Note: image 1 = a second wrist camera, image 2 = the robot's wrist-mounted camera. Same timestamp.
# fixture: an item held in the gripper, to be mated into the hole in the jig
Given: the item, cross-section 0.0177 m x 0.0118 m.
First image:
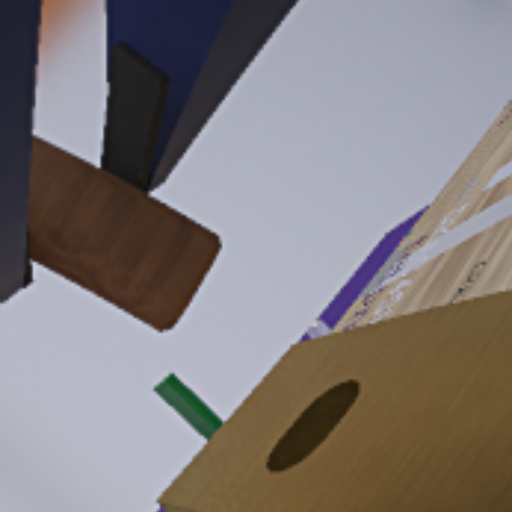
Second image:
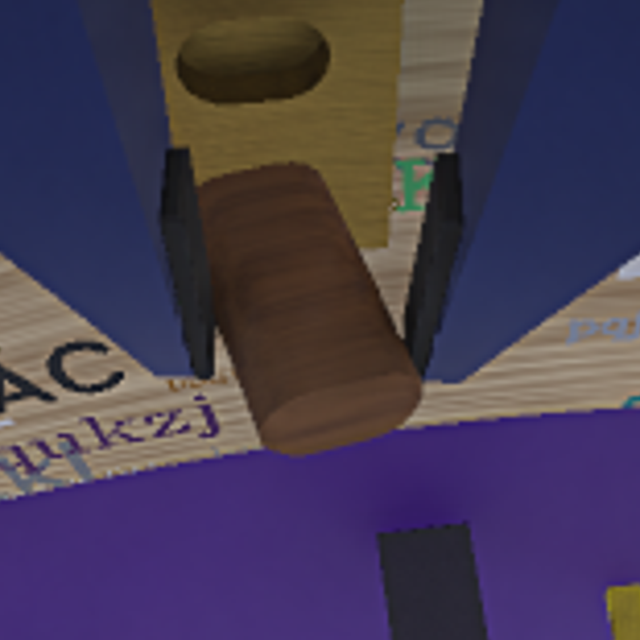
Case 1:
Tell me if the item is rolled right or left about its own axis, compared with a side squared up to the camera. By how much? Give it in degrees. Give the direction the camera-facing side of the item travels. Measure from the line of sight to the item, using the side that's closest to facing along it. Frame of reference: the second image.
15° right

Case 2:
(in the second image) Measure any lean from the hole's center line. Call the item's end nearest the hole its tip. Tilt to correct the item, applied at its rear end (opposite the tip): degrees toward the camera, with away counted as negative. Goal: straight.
8°

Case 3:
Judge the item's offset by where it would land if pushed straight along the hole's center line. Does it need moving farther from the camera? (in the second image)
No.

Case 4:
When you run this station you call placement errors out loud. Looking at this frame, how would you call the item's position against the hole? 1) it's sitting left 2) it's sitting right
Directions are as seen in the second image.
1

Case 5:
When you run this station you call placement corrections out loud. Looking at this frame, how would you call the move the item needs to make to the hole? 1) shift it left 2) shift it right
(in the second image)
2

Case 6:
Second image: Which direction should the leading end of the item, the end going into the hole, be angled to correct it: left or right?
right
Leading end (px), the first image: (196, 287)
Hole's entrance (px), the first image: (313, 425)
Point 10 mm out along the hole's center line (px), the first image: (270, 377)
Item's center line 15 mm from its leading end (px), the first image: (108, 236)
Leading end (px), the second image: (248, 196)
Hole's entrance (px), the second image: (253, 61)
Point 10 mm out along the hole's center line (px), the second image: (259, 100)
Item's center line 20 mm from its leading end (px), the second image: (303, 321)
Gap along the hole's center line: 26.8 mm
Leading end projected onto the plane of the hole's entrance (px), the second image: (233, 78)
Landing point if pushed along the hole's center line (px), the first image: (315, 413)
